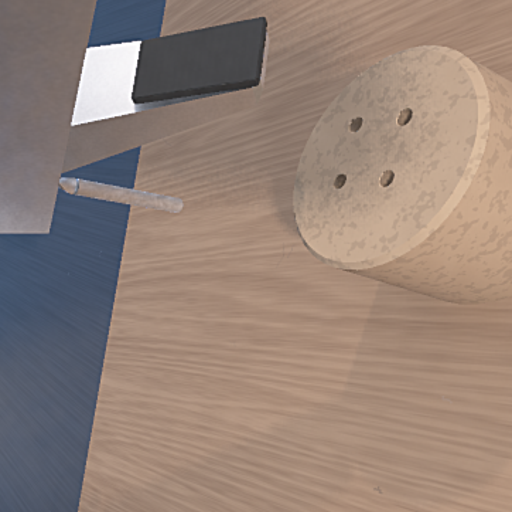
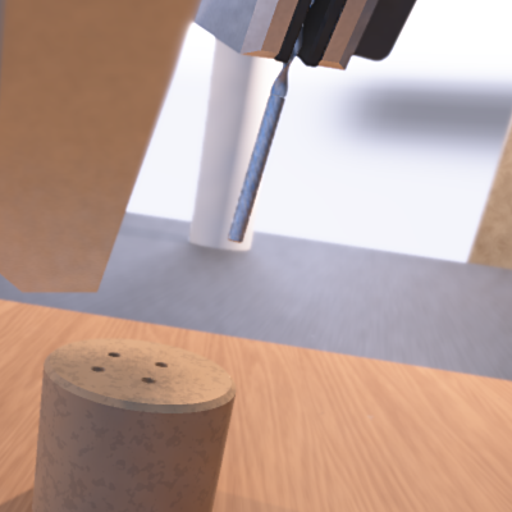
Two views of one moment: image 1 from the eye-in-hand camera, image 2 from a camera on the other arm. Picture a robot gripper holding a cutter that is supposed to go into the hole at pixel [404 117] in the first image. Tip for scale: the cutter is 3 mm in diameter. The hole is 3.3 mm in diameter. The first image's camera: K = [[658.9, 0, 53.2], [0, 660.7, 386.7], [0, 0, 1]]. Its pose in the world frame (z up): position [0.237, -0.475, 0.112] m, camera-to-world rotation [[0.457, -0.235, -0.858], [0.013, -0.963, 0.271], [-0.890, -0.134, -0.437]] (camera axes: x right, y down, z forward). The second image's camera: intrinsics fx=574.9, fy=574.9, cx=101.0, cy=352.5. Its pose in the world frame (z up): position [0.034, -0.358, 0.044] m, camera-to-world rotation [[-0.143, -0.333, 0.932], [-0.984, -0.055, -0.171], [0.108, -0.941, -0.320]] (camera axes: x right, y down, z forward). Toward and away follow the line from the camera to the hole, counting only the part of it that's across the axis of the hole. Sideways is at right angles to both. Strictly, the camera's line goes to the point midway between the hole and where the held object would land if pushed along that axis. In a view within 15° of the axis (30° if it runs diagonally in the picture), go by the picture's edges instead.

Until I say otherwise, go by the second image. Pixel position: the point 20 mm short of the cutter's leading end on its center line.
x=267, y=129
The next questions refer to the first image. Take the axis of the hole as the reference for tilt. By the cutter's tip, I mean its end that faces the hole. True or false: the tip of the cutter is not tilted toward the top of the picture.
False
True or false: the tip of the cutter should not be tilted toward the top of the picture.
True
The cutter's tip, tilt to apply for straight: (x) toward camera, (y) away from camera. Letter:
x
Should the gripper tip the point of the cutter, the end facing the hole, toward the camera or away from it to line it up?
Toward the camera
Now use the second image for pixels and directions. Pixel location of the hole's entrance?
x=114, y=354
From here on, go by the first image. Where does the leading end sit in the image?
x=179, y=205
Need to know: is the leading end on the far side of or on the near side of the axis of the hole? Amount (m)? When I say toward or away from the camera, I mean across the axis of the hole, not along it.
0.0116 m to the far side
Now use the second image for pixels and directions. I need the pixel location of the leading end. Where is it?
x=234, y=241
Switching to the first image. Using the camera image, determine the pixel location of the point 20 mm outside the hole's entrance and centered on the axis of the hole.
x=334, y=84
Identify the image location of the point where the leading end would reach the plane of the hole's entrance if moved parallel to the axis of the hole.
x=295, y=242
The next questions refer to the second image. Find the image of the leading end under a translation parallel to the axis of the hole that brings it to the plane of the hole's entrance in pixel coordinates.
x=204, y=407
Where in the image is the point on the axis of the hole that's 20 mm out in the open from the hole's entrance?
x=123, y=276
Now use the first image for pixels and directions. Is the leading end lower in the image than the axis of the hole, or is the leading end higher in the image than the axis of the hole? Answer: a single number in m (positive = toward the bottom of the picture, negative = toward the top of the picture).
0.0309
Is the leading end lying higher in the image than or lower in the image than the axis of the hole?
lower
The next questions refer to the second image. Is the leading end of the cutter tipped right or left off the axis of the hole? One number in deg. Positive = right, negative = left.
-6
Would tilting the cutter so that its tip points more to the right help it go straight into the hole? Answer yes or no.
yes
